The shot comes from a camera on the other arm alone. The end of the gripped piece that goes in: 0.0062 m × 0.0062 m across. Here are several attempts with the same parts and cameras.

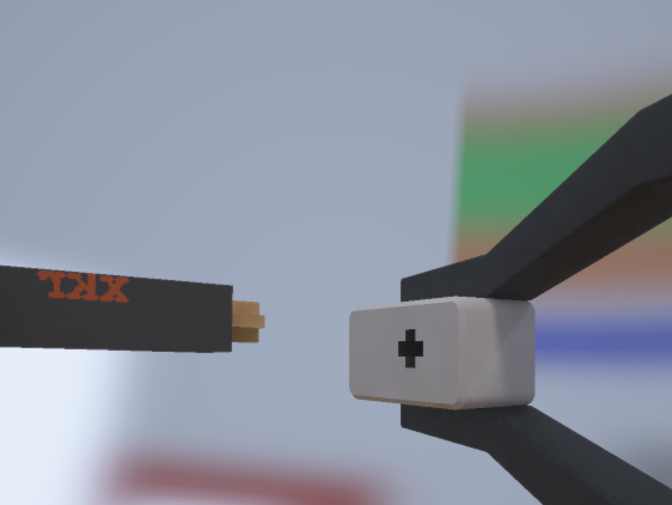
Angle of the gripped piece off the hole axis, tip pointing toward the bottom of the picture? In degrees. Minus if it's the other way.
1
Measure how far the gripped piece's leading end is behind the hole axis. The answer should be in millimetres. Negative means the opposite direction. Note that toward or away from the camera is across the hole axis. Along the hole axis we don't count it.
-0.5
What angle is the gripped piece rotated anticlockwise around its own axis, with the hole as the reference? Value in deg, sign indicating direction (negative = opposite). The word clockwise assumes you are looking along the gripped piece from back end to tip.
1
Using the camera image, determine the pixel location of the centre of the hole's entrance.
x=410, y=348
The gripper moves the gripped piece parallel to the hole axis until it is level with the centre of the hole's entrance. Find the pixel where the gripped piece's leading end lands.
x=412, y=327
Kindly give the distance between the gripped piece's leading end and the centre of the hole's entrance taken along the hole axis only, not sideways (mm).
31.3 mm

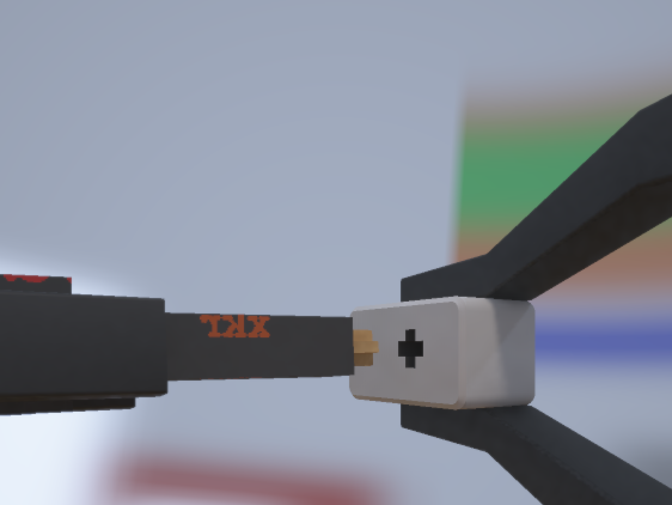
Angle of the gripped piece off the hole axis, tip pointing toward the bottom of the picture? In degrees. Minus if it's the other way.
0
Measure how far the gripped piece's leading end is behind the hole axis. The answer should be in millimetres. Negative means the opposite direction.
0.3
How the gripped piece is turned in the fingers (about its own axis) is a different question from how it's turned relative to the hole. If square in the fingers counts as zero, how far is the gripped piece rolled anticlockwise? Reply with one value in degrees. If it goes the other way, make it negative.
-5
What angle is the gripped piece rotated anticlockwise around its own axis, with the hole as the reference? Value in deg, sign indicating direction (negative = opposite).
4
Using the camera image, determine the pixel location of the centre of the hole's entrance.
x=410, y=348
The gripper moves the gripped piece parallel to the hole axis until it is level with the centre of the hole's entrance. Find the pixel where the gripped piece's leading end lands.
x=409, y=348
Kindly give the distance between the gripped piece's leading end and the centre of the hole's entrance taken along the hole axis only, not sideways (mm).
8.9 mm

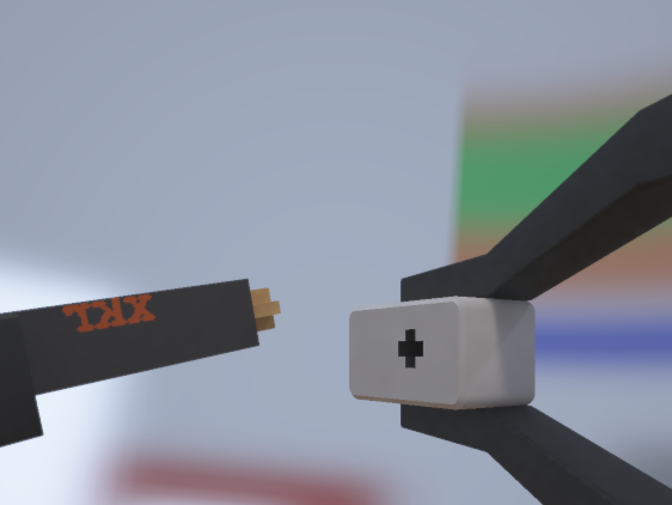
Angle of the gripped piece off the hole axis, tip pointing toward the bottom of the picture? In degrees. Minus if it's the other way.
-11
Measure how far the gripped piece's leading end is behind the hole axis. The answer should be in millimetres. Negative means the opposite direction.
-2.7
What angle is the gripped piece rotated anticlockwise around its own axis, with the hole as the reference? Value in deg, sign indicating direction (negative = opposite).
0
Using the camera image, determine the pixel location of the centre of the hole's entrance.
x=410, y=348
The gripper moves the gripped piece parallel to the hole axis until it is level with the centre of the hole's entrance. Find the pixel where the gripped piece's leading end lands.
x=421, y=314
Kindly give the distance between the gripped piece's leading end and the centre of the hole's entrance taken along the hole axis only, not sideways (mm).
30.5 mm

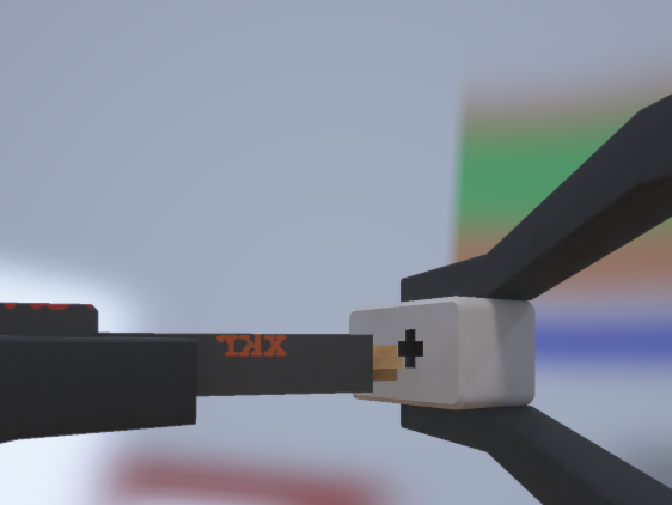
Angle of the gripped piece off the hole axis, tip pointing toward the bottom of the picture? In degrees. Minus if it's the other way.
0
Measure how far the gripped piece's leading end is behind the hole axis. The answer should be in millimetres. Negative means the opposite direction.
-2.5
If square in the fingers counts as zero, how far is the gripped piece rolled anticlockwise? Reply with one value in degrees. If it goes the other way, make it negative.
3
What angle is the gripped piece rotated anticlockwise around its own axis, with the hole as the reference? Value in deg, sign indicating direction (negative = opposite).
0
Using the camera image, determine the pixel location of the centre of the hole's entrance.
x=410, y=348
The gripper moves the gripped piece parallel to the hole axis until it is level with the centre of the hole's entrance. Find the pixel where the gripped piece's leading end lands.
x=419, y=362
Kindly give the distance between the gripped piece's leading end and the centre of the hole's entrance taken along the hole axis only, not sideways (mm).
5.5 mm

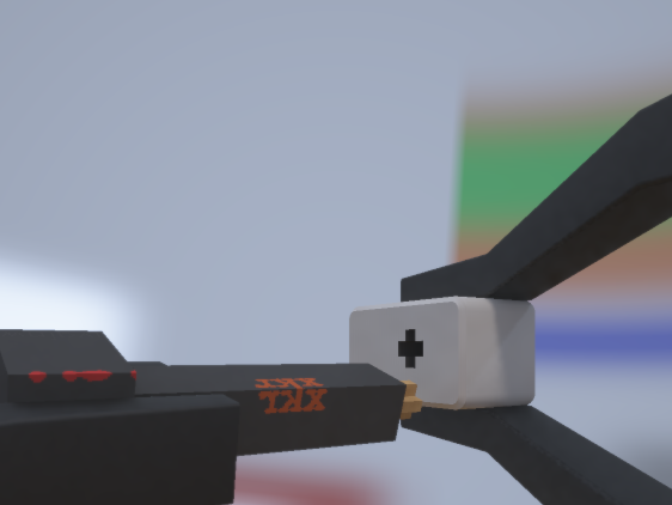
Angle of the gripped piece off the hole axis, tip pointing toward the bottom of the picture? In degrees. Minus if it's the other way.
0
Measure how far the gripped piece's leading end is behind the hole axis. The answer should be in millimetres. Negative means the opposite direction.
-6.2
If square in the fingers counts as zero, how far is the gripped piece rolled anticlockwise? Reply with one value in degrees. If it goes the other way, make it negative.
-9
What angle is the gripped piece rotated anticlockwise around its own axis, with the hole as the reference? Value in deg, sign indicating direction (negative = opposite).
-17
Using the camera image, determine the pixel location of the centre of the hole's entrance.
x=410, y=348
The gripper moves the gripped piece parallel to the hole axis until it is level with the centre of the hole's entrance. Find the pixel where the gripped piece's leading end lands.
x=434, y=398
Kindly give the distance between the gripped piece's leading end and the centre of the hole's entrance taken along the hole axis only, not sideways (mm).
5.4 mm
